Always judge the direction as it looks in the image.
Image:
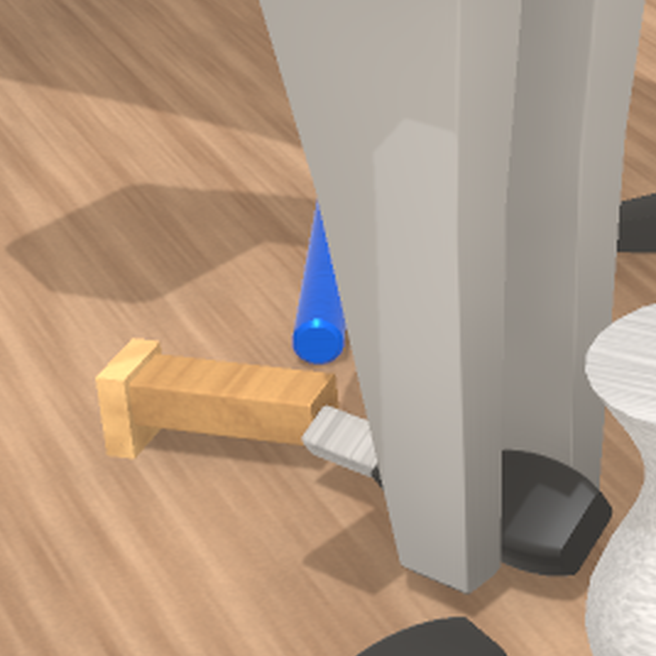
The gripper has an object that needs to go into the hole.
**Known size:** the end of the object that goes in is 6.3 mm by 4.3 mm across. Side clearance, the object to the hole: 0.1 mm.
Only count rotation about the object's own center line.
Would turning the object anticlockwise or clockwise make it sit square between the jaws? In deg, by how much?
Clockwise, 29°

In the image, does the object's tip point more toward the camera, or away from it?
Away
